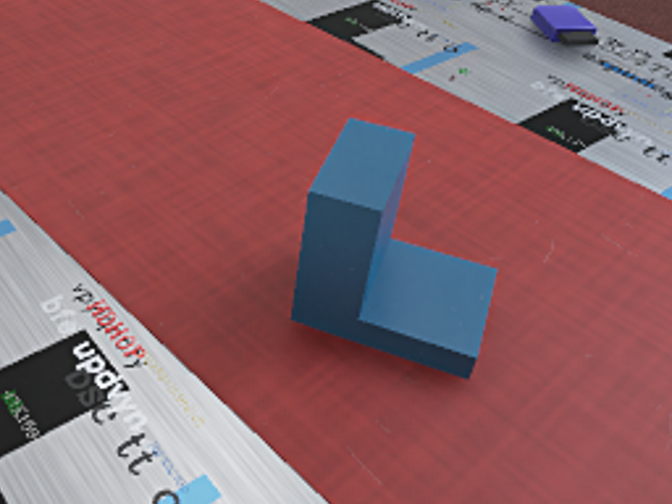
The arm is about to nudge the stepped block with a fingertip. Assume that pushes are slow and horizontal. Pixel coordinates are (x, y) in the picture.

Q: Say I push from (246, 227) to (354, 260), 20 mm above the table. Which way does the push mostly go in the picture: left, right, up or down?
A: right

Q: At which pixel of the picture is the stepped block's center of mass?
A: (370, 248)

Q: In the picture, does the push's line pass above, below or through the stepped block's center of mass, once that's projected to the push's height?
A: Through it

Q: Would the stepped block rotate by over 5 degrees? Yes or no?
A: No
